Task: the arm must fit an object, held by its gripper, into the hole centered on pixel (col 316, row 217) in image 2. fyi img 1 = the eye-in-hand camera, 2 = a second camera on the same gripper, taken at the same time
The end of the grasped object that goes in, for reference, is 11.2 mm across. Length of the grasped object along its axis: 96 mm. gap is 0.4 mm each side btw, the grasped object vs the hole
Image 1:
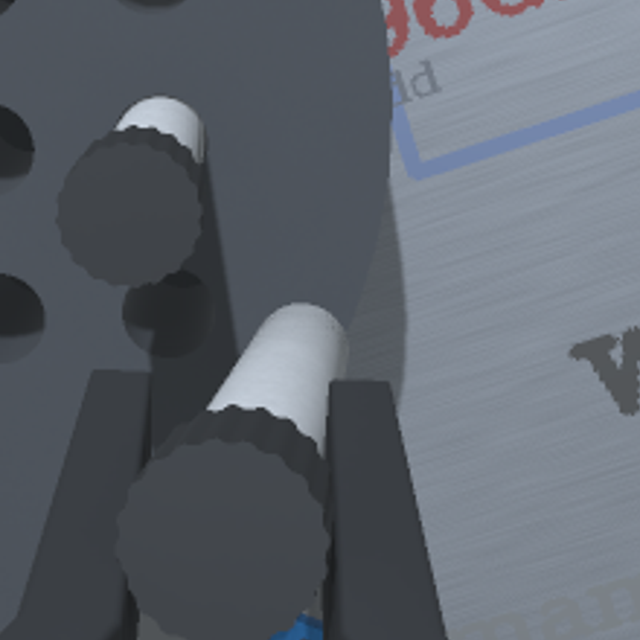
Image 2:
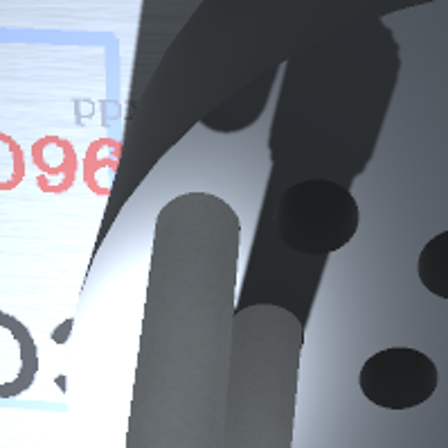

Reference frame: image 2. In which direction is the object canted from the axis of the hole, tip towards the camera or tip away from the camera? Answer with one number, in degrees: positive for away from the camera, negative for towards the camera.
-8

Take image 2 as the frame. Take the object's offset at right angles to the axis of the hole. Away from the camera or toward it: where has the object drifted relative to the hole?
Toward it

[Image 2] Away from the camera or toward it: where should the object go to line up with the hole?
Away from it

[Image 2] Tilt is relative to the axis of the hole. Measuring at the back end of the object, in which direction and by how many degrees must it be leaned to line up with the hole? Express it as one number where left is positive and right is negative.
+3°
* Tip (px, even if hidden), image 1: [301, 349]
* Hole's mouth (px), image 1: [168, 312]
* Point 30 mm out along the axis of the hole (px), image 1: [154, 374]
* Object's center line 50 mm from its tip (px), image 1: [271, 422]
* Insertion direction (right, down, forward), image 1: [0.04, -0.22, 0.97]
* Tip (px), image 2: [198, 223]
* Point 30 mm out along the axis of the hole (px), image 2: [304, 345]
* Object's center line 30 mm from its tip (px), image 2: [180, 388]
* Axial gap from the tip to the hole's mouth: 14 mm
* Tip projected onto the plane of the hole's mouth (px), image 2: [209, 170]
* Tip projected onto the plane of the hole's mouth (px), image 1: [299, 322]
